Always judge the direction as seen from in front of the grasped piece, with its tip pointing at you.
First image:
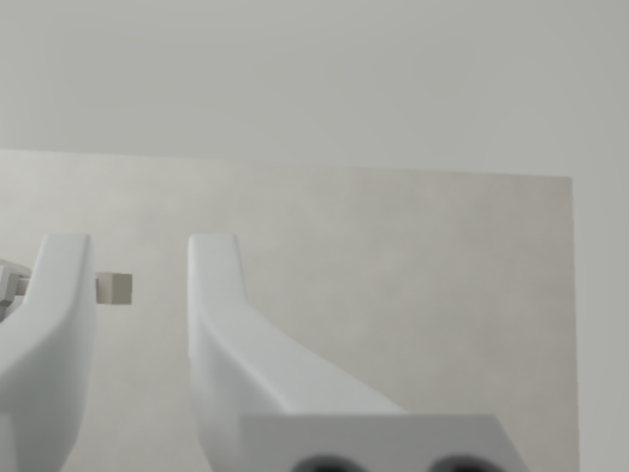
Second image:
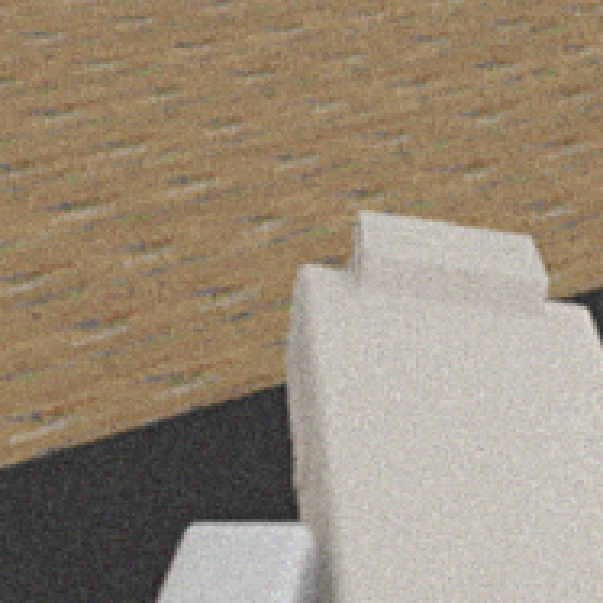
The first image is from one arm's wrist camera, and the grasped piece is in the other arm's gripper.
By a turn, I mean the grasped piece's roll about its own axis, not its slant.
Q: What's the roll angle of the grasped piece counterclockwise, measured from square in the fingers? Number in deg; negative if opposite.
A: +12
